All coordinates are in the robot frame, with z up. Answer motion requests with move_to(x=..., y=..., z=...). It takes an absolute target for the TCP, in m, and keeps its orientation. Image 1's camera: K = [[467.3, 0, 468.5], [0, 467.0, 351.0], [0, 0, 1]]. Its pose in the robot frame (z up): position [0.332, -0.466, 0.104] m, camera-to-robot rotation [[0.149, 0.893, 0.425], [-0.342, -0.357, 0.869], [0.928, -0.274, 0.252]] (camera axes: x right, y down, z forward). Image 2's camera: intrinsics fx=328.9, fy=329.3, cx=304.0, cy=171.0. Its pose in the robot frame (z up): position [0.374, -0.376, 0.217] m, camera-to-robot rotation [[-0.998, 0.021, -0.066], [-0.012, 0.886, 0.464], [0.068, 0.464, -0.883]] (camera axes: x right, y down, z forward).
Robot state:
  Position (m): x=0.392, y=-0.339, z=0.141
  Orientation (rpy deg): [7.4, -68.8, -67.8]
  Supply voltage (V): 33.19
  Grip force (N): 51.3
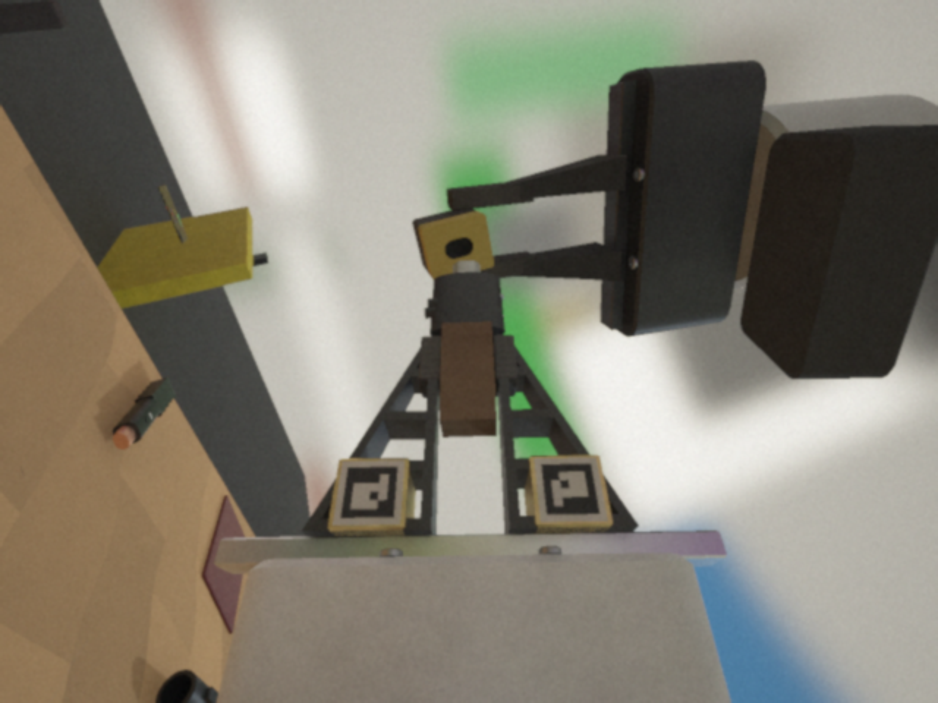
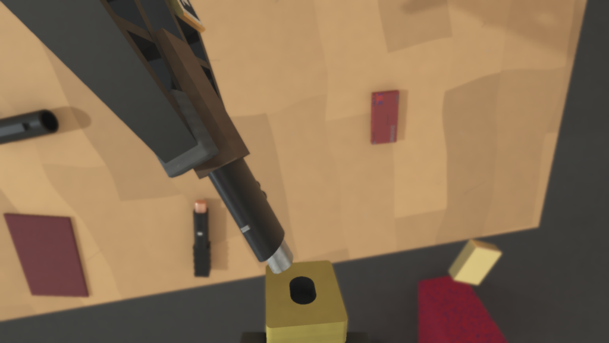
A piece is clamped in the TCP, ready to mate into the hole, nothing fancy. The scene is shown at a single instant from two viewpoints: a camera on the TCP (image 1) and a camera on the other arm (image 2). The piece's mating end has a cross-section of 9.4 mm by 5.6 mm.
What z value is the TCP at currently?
0.141
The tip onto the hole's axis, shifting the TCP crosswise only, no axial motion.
move_to(x=0.387, y=-0.339, z=0.141)
